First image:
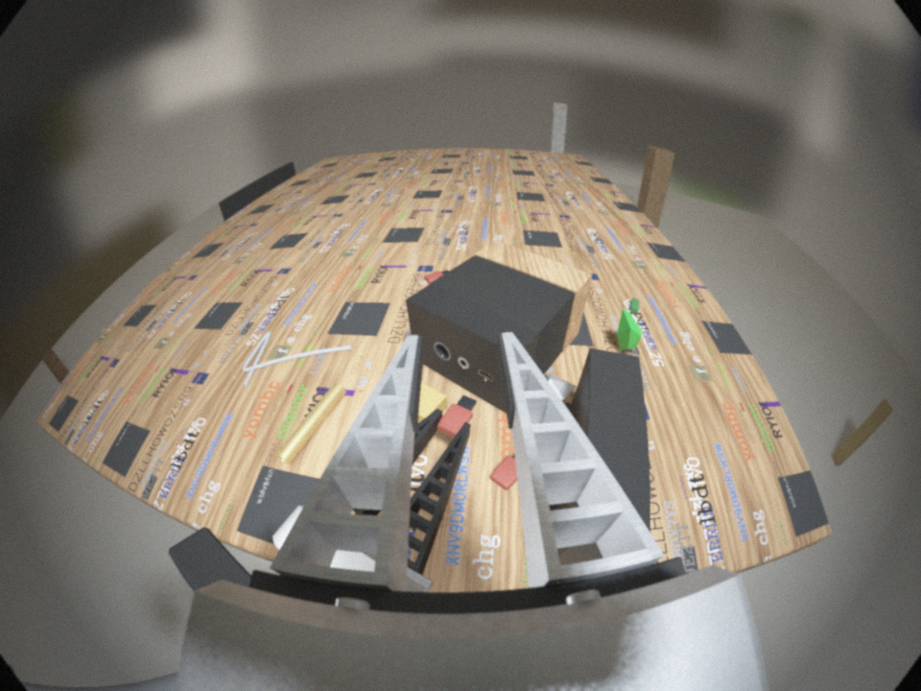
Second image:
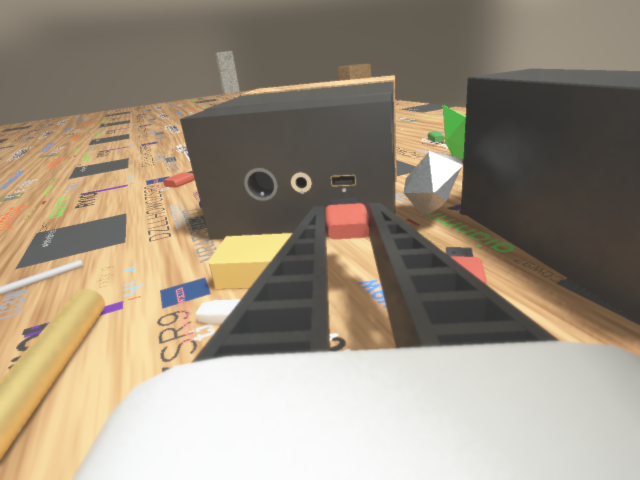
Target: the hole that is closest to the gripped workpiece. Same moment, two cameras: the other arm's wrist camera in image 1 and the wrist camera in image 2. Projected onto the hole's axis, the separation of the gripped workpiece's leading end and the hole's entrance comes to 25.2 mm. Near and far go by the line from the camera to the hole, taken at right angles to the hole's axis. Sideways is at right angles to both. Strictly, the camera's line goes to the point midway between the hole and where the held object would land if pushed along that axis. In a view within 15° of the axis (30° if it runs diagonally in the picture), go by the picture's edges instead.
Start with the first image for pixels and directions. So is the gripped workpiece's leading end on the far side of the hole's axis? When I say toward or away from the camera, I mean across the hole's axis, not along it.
Yes
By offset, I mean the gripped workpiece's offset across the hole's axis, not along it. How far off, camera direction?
1.3 mm too far from the camera.
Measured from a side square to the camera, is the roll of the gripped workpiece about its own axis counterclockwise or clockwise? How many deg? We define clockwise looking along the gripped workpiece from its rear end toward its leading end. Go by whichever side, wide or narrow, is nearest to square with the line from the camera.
Can't tell exactly from this view: somewhere between 3.0° counterclockwise and 32.0° counterclockwise. A closer look or another angle would help.
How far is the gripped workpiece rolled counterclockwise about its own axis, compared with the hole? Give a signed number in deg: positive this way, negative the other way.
-2.5
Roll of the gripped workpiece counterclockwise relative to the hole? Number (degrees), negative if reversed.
-2.5
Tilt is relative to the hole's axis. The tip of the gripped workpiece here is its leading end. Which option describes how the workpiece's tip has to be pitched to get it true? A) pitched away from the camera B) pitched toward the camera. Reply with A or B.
B
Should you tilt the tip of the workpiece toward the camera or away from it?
toward
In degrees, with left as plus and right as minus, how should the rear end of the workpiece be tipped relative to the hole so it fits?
+8.5°
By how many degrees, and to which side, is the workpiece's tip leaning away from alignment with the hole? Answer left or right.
8.5 degrees, left
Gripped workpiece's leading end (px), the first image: (469, 399)
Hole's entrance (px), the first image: (485, 375)
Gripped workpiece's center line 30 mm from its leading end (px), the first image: (450, 427)
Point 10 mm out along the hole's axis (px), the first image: (478, 382)
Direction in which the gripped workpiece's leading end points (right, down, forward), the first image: [0.48, -0.59, 0.65]
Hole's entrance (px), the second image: (343, 180)
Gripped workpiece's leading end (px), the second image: (343, 202)
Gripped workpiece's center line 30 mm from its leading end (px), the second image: (347, 226)
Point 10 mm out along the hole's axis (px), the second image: (341, 186)
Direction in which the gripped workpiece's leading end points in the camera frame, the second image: [0.00, -0.43, 0.90]
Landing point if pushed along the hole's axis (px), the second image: (349, 185)
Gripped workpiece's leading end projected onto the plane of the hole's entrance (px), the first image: (488, 379)
